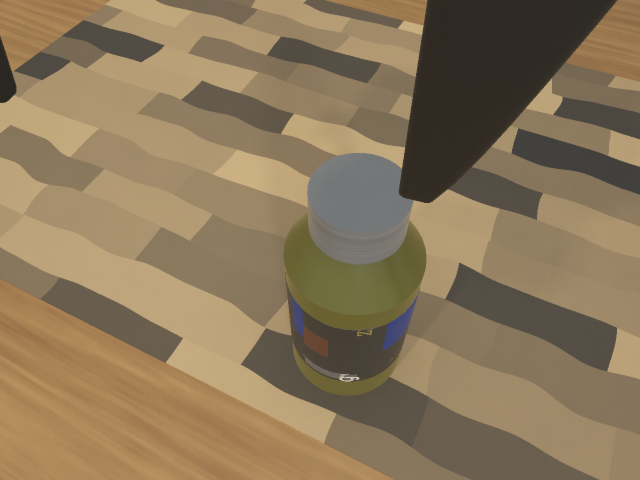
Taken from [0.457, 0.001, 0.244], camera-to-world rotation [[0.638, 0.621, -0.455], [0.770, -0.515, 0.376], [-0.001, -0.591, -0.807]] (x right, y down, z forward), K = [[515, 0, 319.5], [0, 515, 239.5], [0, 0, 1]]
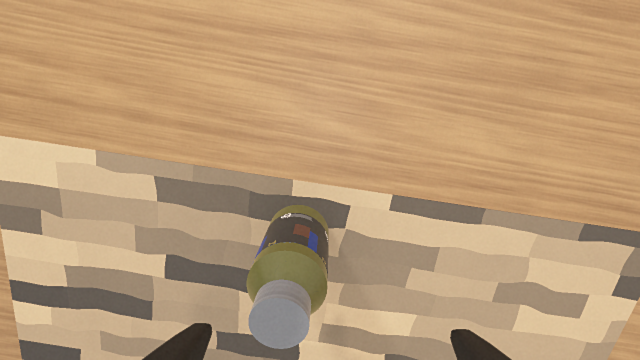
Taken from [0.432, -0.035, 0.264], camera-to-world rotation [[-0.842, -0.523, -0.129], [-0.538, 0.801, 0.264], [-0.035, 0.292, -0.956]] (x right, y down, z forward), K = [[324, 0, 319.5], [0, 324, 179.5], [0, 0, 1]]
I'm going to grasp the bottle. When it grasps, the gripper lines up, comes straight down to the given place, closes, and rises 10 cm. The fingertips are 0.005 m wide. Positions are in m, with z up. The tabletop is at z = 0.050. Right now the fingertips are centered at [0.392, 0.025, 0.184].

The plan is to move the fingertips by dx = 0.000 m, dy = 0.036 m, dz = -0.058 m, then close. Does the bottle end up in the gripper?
Yes.

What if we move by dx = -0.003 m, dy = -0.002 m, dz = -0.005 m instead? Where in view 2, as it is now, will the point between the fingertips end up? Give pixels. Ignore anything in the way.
[340, 318]
